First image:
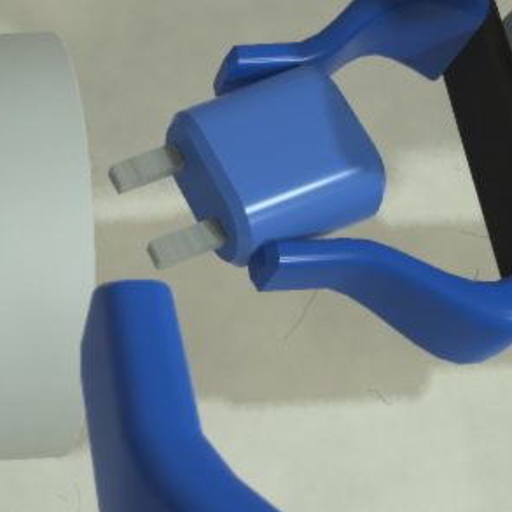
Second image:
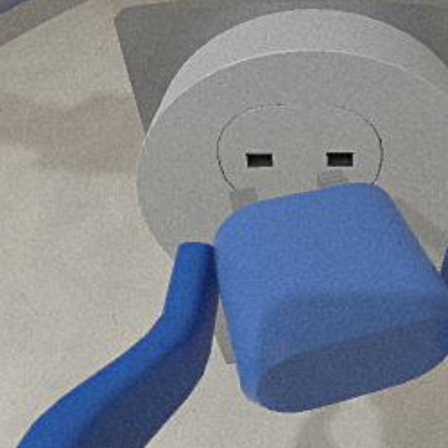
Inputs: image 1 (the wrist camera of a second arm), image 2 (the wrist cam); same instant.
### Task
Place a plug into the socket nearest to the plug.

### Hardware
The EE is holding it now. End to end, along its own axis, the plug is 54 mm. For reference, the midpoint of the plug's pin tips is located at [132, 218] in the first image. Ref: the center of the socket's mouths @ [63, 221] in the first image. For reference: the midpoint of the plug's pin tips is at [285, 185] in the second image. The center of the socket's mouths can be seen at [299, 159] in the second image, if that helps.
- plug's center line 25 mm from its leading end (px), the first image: [229, 181]
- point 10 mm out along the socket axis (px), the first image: [104, 219]
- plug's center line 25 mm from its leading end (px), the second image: [313, 253]
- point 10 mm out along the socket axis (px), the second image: [297, 183]
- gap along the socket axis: 1.55 cm
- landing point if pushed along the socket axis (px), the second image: [289, 146]
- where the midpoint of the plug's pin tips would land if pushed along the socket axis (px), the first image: [67, 221]
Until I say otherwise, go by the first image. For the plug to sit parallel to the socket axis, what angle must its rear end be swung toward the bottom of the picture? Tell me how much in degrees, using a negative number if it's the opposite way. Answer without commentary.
17.7
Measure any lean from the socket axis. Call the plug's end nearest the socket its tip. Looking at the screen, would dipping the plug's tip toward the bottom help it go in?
No
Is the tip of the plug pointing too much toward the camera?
Yes
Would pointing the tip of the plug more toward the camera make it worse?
Yes
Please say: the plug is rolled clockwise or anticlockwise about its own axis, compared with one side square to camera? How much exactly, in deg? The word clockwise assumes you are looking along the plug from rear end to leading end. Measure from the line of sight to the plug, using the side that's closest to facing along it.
clockwise, 23.2°
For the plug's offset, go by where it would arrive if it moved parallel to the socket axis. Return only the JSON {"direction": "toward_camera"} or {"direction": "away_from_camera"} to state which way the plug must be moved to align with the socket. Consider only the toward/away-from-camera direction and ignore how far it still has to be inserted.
{"direction": "away_from_camera"}
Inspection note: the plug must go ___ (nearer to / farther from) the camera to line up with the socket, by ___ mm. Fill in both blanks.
Farther from, 5.2 mm
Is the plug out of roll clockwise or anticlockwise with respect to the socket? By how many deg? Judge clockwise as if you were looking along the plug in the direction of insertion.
0.0°
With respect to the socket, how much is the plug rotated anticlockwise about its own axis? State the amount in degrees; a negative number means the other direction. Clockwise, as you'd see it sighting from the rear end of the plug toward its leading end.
0.0
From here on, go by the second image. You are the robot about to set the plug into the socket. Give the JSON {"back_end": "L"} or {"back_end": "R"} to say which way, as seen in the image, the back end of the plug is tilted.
{"back_end": "R"}
